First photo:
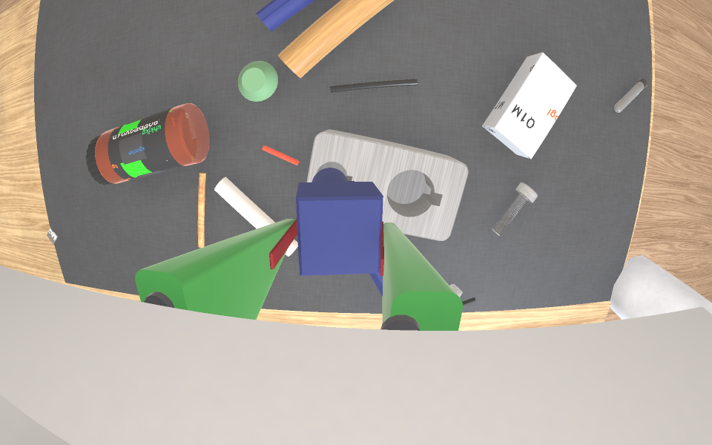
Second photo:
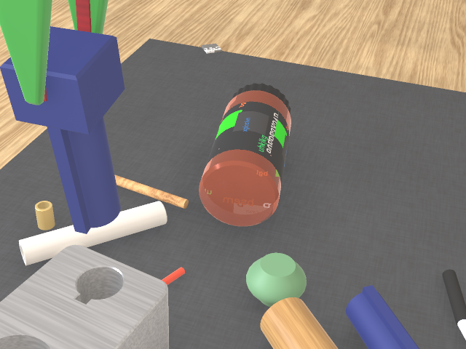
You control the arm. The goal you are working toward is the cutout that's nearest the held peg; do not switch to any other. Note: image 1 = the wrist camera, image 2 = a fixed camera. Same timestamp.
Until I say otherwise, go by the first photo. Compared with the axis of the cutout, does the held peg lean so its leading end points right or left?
Left

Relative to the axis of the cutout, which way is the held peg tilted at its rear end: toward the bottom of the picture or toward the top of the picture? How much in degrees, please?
Down, 1.4 degrees

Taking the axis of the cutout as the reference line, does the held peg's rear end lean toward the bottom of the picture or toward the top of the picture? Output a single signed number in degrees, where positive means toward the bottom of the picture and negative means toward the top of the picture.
1.4

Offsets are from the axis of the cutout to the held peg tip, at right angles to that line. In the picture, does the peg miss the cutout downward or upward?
It misses upward in the picture.

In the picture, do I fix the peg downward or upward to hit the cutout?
Fix it downward in the picture.

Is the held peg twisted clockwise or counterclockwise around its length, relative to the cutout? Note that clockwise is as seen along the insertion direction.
Counterclockwise

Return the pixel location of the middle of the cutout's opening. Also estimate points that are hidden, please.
(331, 177)

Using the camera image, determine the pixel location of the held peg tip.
(329, 185)

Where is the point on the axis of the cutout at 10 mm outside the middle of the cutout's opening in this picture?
(330, 180)

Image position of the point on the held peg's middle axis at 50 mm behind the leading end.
(335, 214)

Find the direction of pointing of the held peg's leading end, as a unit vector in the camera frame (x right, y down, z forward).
[-0.12, -0.34, 0.93]

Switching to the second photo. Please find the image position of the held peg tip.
(96, 210)

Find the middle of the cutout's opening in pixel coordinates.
(99, 281)

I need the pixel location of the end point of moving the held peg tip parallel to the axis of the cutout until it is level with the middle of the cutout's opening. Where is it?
(103, 288)

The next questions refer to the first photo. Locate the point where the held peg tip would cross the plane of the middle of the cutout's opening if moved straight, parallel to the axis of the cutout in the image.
(336, 172)

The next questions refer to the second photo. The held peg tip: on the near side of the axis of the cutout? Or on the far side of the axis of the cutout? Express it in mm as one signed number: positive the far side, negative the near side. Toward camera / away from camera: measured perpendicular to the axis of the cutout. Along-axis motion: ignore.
-4.6

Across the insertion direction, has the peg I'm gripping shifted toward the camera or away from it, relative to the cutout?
It has shifted toward the camera.
